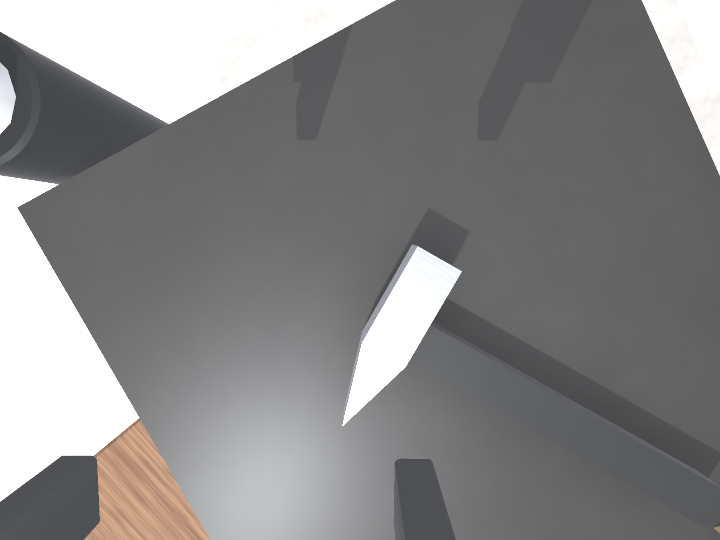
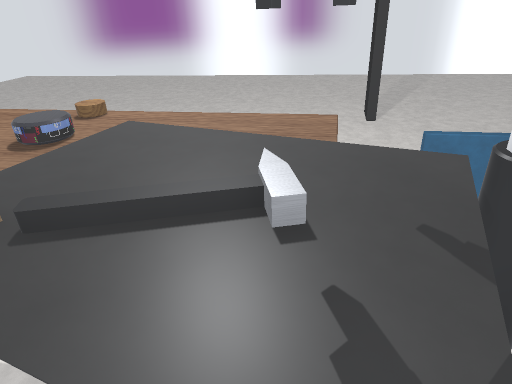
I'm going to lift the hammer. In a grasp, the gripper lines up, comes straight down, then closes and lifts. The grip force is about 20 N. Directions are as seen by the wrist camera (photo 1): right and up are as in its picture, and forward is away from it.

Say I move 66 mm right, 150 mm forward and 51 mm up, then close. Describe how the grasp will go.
It swings in the fingers, since they grip too far from its center of mass.
